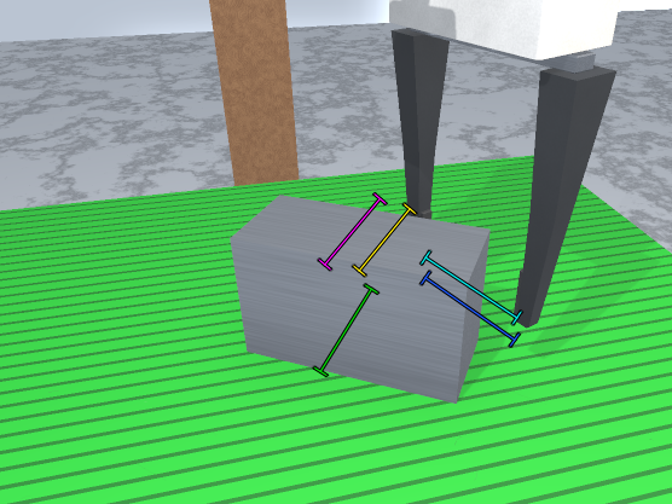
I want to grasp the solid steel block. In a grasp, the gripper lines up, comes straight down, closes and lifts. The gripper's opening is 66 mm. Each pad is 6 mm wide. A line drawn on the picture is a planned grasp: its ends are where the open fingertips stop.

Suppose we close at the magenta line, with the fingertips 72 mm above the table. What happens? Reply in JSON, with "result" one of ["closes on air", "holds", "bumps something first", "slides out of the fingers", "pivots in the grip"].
{"result": "closes on air"}
